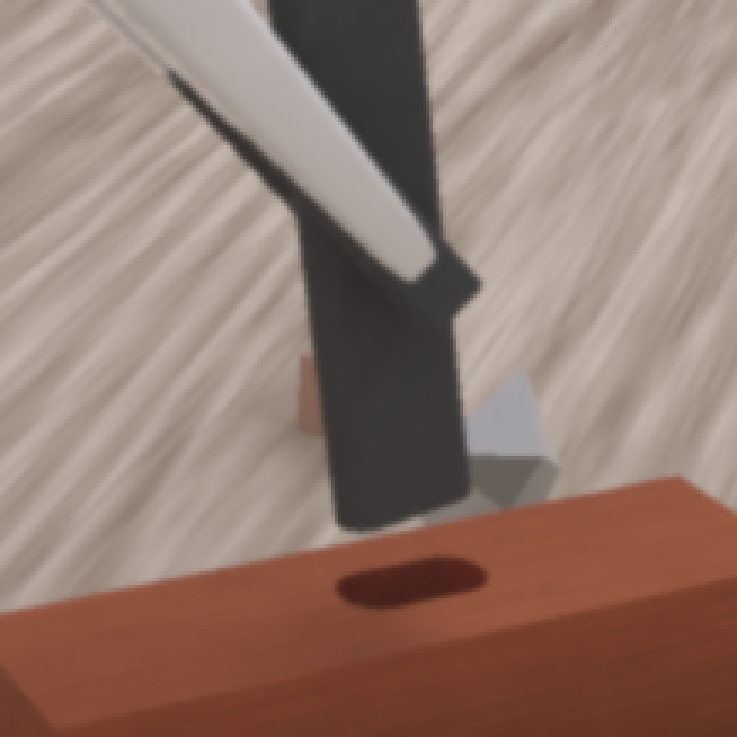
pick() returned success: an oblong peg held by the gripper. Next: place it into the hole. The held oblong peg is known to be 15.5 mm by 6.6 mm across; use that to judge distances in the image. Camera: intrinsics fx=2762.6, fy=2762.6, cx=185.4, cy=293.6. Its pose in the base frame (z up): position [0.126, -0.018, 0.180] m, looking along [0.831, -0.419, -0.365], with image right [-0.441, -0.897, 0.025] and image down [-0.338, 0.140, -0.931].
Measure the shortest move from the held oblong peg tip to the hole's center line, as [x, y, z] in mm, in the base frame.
[1.2, -2.4, 0.0]

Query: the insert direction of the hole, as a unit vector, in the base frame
[0.00, 0.00, -1.00]

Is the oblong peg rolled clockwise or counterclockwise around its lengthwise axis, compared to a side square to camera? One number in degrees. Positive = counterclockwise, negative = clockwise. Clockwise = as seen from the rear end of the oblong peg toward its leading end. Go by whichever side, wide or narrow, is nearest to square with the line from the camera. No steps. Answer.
25.1

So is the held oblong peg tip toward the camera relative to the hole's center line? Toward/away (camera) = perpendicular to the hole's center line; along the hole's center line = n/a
Yes

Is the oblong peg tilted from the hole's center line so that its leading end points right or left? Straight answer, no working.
Right

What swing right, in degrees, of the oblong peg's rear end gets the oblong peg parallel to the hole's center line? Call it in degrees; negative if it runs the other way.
8.9

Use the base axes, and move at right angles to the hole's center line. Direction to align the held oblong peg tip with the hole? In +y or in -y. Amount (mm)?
2.4 mm -y

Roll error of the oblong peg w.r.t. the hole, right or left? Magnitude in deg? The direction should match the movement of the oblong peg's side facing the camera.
2.1 degrees left

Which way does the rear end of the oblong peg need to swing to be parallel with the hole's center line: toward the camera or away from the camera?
Away

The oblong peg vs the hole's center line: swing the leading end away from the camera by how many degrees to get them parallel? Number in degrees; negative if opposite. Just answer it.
-3.9
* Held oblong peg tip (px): (403, 504)
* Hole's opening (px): (412, 582)
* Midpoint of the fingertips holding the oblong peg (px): (409, 272)
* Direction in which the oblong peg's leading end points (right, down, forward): [0.14, 0.90, 0.41]
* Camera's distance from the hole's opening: 29.9 cm
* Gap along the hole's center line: 10.2 mm
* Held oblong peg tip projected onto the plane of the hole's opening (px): (398, 591)
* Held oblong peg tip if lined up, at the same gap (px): (417, 495)
